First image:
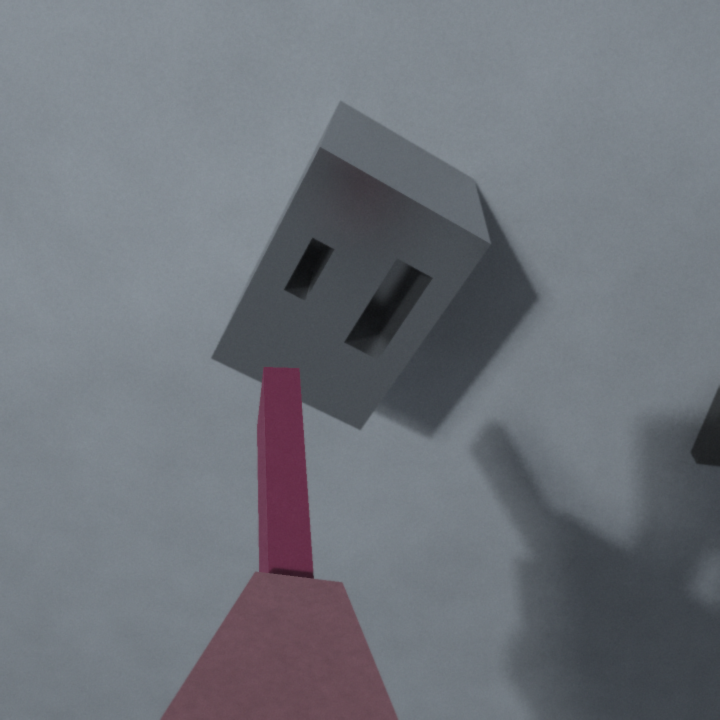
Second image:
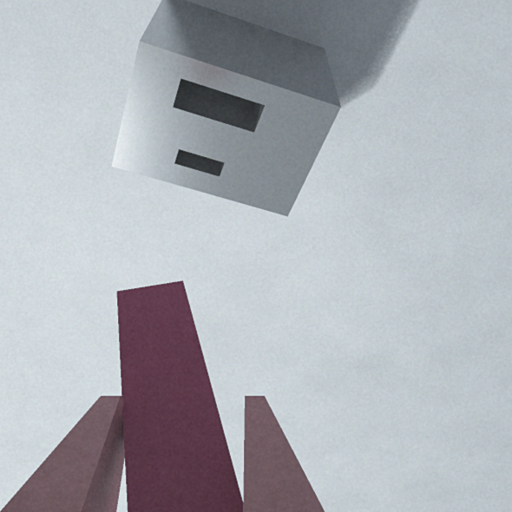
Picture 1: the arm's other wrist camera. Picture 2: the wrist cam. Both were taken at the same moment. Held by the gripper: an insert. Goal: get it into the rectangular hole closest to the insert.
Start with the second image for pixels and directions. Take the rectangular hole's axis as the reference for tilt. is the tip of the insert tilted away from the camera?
yes
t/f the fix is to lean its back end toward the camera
false
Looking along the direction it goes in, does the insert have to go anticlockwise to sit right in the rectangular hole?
No
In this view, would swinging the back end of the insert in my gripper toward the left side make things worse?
No
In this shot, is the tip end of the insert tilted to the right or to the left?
It's tilted to the left.
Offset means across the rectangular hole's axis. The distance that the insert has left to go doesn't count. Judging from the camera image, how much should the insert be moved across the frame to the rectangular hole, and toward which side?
4 mm toward the right
